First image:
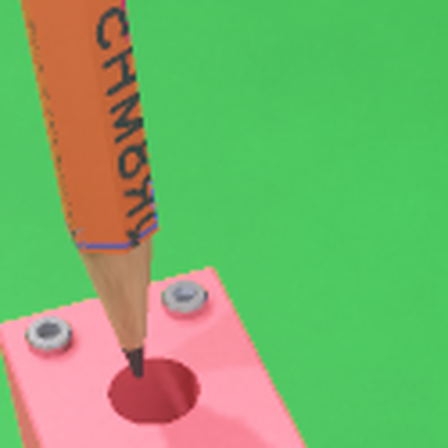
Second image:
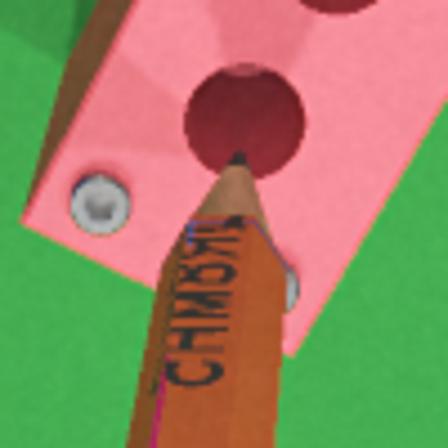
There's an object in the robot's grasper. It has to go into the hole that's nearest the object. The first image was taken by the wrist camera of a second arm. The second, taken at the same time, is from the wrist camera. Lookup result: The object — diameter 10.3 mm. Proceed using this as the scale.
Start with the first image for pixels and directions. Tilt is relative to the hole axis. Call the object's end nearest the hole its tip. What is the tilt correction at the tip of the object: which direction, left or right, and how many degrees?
Left, 2°
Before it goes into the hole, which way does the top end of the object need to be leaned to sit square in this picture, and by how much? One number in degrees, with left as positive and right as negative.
-2°
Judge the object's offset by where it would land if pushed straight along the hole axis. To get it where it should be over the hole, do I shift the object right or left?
right
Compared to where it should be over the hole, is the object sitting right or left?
left
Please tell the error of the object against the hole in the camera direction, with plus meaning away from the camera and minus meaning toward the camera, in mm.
+3 mm
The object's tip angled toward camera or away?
toward
